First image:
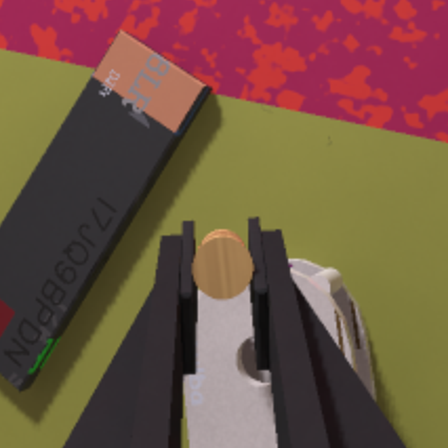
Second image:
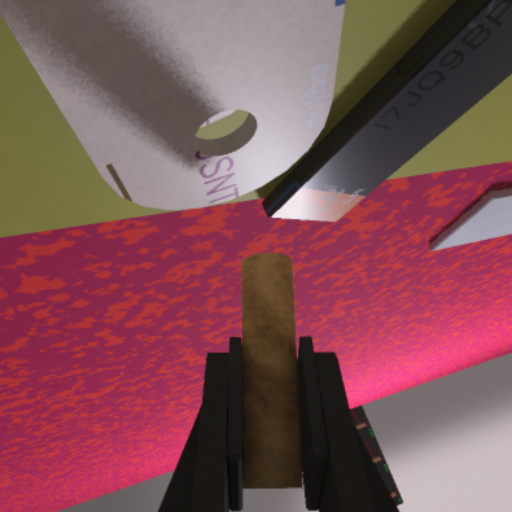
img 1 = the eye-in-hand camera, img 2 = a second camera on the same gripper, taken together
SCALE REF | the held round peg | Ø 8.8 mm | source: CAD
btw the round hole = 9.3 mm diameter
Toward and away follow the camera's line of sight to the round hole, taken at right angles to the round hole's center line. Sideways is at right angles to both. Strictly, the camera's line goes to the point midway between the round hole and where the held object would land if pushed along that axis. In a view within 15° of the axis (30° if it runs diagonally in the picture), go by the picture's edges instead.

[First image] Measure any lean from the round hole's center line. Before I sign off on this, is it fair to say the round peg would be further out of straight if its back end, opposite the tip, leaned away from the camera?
No
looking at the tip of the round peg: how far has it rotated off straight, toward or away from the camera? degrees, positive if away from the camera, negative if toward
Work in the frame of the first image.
+17.8°
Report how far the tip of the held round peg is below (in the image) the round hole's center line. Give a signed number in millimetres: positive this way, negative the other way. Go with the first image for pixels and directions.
-21
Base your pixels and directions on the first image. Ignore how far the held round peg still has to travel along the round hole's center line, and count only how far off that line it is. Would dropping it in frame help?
Yes
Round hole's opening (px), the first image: [258, 360]
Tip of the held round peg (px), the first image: [222, 253]
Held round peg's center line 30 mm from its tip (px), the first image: [222, 265]
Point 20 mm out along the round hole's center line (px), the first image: [226, 384]
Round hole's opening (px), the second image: [226, 134]
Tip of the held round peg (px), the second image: [267, 263]
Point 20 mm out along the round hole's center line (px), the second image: [276, 255]
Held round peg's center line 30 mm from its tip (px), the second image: [271, 446]
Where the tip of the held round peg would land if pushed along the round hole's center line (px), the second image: [244, 206]
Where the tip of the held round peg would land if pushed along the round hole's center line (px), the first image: [241, 248]
